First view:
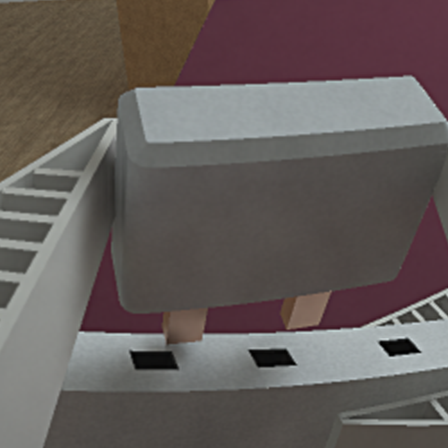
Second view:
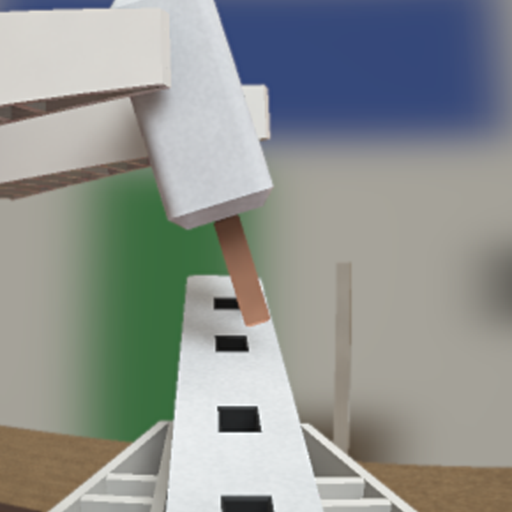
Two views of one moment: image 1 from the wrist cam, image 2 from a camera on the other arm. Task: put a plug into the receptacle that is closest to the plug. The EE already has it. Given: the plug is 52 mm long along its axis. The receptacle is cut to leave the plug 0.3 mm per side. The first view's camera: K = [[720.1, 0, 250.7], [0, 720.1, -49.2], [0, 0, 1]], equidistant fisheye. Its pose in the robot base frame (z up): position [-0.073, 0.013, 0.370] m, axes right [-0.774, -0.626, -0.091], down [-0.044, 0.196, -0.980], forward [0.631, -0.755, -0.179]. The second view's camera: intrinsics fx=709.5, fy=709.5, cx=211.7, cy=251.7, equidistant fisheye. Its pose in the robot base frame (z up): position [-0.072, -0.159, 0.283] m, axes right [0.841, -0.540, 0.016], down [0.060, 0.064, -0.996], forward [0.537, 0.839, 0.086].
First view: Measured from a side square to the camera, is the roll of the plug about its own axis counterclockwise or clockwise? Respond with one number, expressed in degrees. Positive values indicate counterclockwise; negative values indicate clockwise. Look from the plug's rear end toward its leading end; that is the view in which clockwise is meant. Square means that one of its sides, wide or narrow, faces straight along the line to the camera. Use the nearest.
+26
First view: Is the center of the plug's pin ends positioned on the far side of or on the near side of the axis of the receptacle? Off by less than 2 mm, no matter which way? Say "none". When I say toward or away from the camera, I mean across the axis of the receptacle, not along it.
Far side
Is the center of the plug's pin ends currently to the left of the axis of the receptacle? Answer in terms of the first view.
No
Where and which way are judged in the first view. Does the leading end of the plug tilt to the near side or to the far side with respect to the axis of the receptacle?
Far side
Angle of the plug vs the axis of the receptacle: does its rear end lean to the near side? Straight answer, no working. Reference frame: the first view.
Yes
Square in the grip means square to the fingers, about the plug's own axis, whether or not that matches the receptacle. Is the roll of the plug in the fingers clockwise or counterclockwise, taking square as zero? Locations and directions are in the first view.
Counterclockwise
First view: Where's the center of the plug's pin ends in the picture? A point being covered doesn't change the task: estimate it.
(241, 328)
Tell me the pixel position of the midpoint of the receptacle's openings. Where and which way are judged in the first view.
(214, 360)
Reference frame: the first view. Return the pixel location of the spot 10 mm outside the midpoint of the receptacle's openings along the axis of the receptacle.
(226, 315)
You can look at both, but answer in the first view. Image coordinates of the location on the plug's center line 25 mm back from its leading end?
(263, 240)
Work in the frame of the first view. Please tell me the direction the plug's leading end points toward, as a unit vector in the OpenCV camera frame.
[-0.15, 0.90, 0.42]
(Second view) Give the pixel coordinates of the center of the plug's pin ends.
(255, 310)
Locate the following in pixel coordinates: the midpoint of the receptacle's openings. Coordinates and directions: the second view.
(229, 321)
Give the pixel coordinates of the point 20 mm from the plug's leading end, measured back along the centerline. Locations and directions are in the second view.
(220, 198)
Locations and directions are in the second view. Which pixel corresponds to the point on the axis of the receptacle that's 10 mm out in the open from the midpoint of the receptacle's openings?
(230, 268)
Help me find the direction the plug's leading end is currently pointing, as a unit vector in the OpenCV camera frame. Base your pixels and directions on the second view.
[0.30, 0.95, 0.06]
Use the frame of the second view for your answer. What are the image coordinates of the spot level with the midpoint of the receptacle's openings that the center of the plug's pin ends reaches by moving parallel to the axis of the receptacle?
(254, 332)
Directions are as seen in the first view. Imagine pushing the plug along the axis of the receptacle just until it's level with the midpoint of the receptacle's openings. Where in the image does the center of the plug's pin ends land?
(237, 345)
